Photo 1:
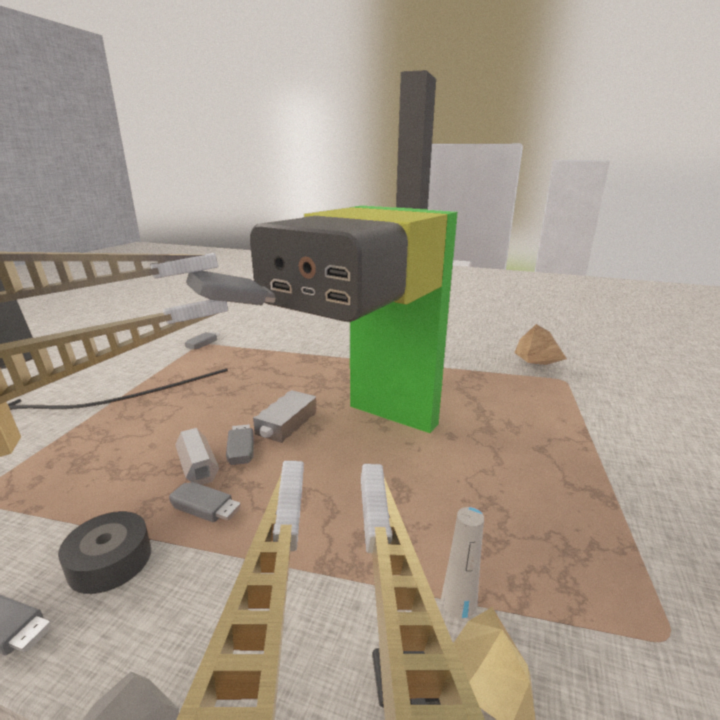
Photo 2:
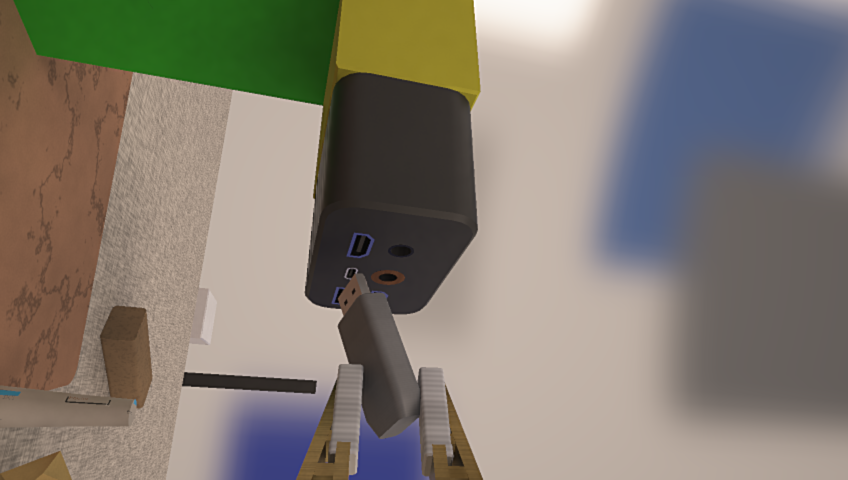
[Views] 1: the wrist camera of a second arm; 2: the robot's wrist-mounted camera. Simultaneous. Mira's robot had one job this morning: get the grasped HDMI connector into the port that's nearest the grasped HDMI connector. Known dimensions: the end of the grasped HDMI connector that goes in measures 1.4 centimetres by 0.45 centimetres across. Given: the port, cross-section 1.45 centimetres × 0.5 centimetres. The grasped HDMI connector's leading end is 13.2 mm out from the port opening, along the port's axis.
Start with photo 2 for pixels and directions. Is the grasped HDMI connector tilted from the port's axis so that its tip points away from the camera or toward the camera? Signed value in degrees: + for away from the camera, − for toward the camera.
6
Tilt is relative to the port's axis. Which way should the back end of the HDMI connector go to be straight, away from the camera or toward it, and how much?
Away from the camera, 6 degrees.
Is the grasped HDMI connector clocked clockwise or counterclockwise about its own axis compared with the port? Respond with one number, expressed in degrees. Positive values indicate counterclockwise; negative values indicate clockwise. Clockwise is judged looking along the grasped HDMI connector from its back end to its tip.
-16
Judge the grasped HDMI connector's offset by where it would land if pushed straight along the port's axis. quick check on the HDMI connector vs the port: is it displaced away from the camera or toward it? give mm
away from the camera, 2 mm
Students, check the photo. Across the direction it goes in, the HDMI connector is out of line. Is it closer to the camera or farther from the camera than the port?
Farther
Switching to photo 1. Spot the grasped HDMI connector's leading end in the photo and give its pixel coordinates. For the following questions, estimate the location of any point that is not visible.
x=268, y=293
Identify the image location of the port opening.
x=280, y=285
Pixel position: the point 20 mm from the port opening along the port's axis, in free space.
x=256, y=293
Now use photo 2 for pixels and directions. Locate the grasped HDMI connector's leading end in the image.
x=352, y=285
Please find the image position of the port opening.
x=360, y=246
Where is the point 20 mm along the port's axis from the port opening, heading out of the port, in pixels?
x=357, y=302
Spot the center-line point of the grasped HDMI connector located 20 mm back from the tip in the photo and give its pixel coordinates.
x=370, y=340
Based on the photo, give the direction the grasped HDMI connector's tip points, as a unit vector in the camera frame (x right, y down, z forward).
[-0.34, -0.79, 0.51]
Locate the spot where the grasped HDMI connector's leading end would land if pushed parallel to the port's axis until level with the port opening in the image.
x=354, y=249
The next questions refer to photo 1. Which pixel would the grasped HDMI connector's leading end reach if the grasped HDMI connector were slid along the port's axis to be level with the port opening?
x=284, y=289
